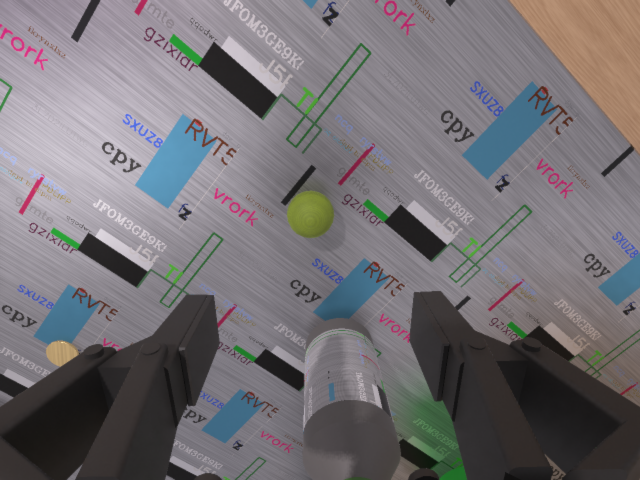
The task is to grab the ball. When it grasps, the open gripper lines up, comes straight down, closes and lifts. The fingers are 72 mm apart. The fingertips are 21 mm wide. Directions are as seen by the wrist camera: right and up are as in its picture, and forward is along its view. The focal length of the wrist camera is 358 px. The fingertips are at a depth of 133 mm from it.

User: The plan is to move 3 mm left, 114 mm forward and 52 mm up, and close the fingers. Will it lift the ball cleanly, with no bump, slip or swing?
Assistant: Yes.

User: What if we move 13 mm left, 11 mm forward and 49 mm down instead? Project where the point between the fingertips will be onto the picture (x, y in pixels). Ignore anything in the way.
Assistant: (283, 432)

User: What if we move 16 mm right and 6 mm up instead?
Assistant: (356, 301)
